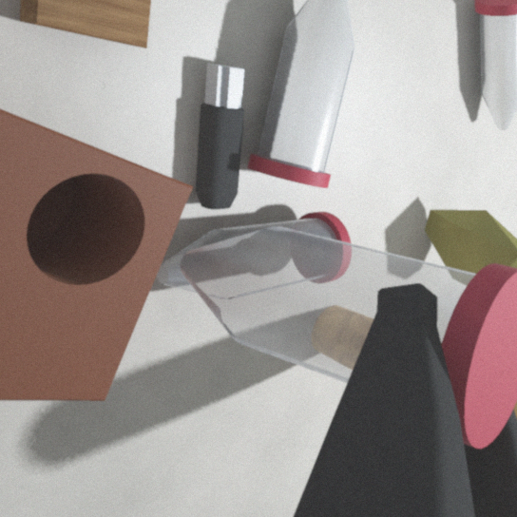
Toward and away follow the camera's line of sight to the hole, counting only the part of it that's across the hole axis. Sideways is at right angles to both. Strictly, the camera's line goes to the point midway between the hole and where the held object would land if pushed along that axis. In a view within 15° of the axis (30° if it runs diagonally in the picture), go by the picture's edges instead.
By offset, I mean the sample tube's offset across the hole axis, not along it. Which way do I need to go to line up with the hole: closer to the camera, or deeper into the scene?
Closer to the camera.
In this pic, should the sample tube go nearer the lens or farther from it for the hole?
Nearer
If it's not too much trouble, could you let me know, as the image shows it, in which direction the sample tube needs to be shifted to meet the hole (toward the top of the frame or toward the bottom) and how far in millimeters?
Toward the bottom of the frame, 3 mm
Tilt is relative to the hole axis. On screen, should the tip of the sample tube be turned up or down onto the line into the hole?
up
